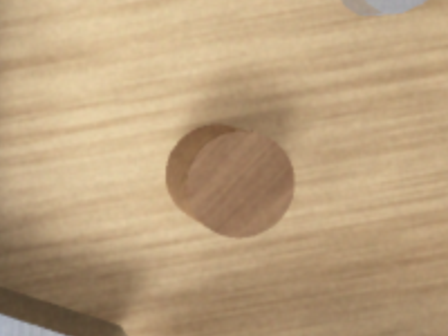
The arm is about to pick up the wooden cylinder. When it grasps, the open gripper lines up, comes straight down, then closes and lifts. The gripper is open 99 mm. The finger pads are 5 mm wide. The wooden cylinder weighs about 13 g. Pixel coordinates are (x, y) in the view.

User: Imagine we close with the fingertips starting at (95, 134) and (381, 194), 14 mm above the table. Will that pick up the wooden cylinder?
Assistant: Yes.
